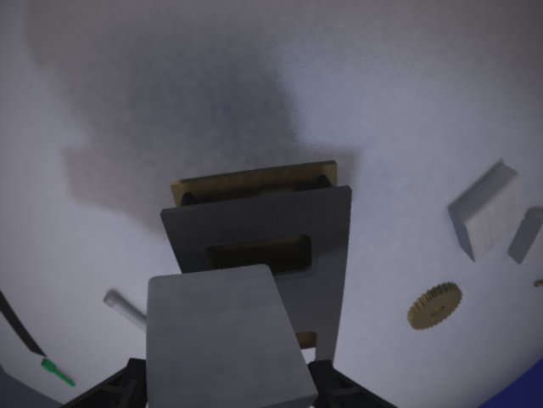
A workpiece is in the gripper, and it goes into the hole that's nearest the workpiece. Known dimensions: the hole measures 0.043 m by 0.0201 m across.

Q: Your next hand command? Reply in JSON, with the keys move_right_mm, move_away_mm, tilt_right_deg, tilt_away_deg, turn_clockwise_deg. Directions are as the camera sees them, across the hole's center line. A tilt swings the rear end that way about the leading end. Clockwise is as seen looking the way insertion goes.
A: {"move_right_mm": 18.1, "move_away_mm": 0.1, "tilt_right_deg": -11, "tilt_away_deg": -4, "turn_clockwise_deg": -9}
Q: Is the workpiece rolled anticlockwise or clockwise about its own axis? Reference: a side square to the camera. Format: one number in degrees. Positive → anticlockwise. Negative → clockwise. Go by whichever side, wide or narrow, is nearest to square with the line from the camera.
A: -1
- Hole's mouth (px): x=259, y=263
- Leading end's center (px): x=210, y=288
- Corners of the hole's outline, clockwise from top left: x=200, y=250, x=312, y=236, x=313, y=273, x=212, y=286
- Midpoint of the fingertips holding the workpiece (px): x=229, y=372
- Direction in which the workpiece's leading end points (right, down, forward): [-0.27, -0.54, 0.80]
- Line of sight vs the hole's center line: 42°
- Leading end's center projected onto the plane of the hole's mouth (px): x=213, y=261
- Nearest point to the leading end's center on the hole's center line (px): x=261, y=290
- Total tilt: 12°
